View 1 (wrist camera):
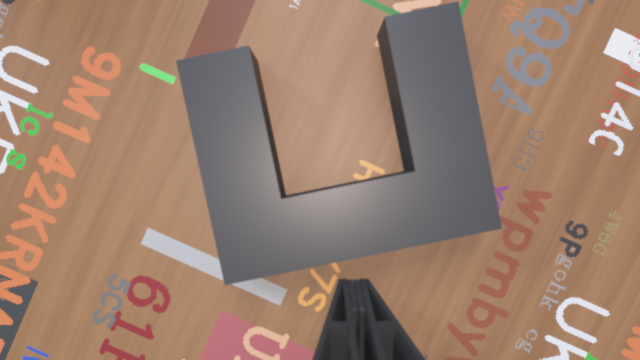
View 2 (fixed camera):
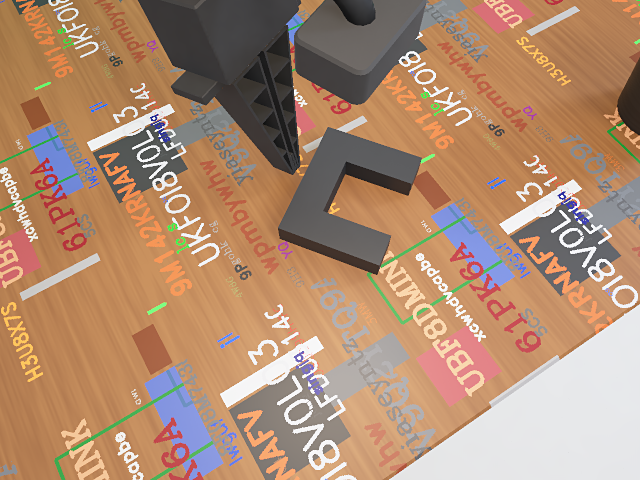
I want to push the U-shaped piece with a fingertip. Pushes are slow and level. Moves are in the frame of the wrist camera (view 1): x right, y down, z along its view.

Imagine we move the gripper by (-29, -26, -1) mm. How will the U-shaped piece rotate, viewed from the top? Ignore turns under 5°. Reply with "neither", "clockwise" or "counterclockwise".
clockwise
